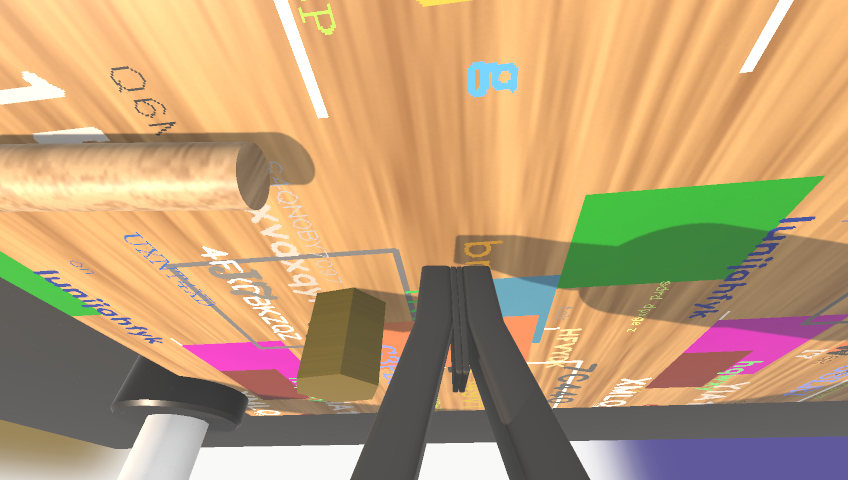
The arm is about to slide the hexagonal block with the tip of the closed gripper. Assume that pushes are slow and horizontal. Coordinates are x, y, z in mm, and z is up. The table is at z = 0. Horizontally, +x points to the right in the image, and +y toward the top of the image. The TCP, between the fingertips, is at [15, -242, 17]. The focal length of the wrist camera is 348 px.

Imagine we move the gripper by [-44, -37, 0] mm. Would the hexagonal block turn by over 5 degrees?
Yes.

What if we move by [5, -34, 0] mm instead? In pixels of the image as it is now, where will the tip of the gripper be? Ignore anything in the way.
[461, 324]

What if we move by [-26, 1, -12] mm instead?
[386, 252]

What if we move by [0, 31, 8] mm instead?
[463, 242]

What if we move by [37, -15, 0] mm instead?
[546, 302]

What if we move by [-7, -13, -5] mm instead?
[434, 289]

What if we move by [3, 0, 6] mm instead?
[463, 294]

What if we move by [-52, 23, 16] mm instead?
[279, 282]
